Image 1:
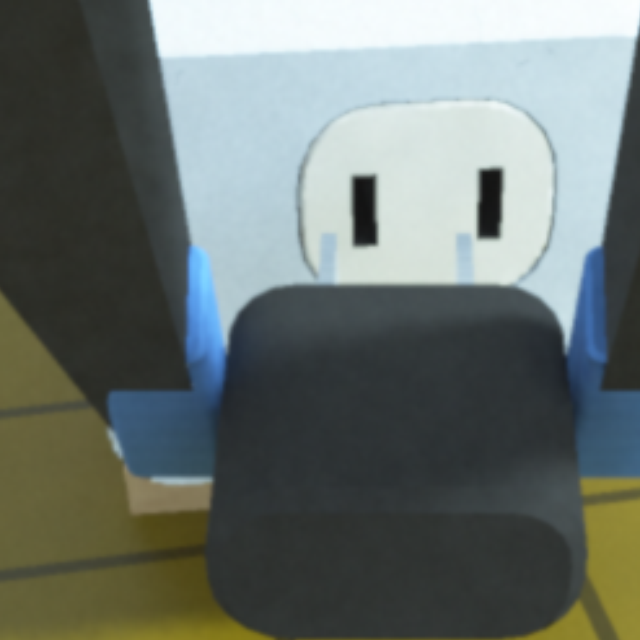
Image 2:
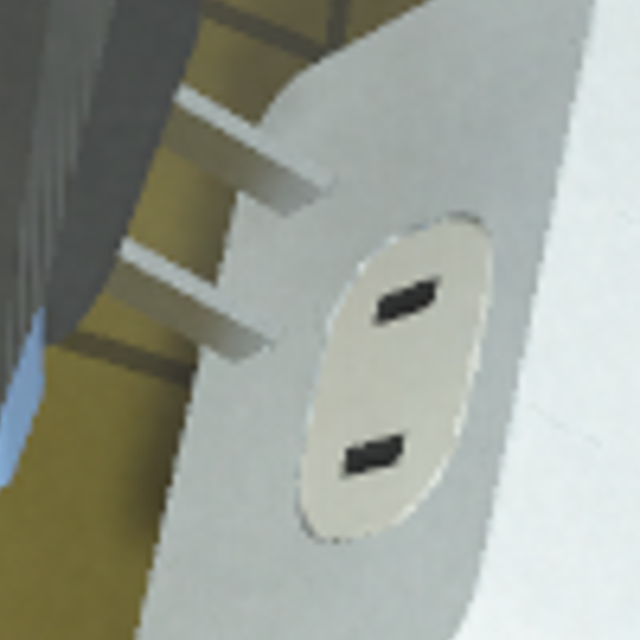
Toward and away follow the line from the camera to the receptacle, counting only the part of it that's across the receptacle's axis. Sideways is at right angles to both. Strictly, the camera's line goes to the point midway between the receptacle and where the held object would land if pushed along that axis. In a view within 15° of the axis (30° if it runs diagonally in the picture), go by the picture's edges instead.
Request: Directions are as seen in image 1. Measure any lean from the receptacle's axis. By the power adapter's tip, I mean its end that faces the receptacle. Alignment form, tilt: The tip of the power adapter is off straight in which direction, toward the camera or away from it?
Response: The tip is off straight by 2° toward the camera.

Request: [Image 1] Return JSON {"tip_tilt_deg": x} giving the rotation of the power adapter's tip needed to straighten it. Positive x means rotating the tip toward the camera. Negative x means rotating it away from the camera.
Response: {"tip_tilt_deg": -2}

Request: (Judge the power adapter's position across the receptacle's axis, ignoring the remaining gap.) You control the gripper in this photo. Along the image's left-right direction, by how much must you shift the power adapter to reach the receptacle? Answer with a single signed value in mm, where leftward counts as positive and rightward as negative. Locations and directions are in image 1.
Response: -4.3 mm

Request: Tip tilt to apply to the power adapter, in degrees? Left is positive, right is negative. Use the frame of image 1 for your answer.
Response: +7°

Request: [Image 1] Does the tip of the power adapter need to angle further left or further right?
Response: Further left
